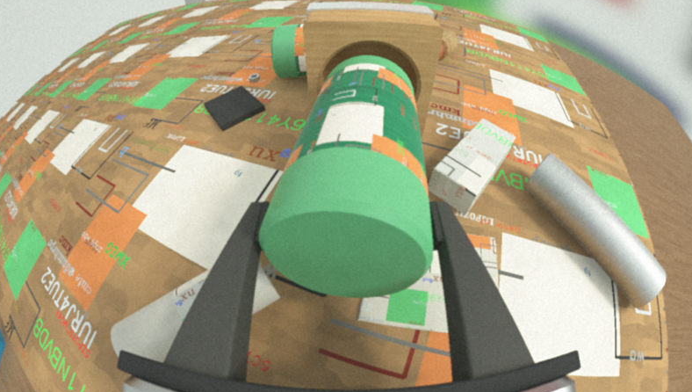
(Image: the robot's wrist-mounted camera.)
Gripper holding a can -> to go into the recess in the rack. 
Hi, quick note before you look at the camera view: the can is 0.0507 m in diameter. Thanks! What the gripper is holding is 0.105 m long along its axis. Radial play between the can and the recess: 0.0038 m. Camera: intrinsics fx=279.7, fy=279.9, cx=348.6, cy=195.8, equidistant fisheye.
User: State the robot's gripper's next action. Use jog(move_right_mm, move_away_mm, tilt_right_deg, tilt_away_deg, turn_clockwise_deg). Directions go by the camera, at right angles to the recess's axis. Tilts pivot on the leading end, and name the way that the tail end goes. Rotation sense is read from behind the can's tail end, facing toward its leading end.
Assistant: jog(1.0, 1.0, 6, 6, 0)
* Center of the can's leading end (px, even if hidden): (368, 96)
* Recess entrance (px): (369, 88)
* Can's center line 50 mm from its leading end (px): (360, 148)
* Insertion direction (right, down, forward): [0.00, -0.78, 0.62]
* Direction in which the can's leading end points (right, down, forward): [0.12, -0.72, 0.69]
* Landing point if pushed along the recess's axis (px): (367, 87)
